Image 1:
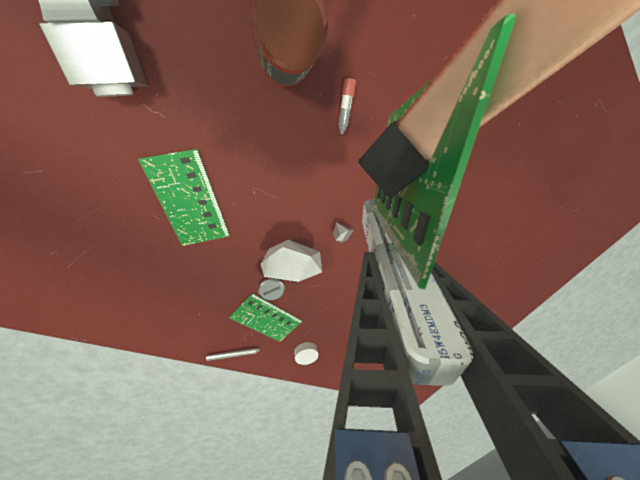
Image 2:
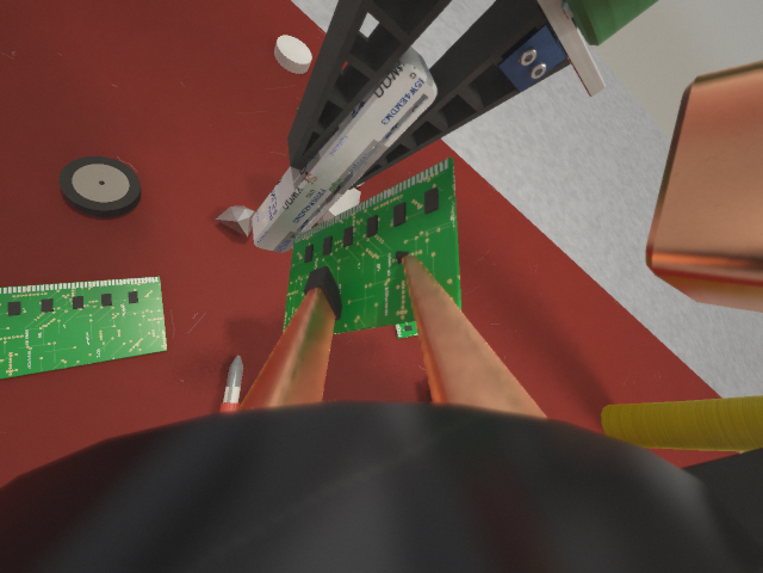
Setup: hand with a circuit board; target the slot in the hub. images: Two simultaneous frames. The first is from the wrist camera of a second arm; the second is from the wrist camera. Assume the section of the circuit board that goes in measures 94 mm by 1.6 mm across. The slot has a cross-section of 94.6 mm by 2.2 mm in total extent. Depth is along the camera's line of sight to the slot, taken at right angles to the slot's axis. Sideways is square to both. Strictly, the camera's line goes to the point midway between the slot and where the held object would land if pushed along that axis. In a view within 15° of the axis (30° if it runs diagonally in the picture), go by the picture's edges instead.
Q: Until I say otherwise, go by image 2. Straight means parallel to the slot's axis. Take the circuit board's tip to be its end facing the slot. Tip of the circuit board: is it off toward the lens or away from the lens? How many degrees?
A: Toward the lens, 5.2°
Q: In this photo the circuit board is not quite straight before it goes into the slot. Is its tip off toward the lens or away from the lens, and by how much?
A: Toward the lens, 5.2°
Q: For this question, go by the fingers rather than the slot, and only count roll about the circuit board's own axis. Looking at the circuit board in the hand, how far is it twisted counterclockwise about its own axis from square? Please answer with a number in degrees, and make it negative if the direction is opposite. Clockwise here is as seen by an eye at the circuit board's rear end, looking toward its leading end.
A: 29.5
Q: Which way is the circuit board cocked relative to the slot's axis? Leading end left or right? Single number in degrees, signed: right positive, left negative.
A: 15.0
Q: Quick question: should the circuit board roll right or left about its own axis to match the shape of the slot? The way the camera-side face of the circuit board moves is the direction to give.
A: left
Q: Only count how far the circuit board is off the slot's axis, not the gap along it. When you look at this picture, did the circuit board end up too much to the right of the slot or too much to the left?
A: right
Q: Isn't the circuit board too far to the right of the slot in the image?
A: Yes
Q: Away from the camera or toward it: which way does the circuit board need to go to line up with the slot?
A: toward
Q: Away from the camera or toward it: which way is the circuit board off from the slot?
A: away
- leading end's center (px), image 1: (387, 232)
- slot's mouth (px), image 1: (389, 253)
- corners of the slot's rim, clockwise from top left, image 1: (372, 209), (375, 209), (424, 341), (417, 341)
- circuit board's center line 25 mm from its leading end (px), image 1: (400, 174)
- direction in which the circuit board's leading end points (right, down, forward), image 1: [-0.09, 0.92, 0.38]
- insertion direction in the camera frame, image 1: [0.04, 0.80, 0.60]
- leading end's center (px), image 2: (357, 205)
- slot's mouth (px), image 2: (346, 181)
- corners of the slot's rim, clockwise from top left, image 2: (419, 98), (423, 102), (296, 237), (292, 236)
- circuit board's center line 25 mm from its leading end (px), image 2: (354, 260)
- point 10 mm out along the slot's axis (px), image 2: (350, 199)
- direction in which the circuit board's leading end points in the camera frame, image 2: [0.02, -0.95, 0.32]
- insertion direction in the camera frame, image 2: [-0.23, -0.88, 0.41]
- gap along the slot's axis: 12.4 mm
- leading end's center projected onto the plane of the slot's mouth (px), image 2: (351, 183)
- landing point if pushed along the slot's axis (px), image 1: (383, 253)
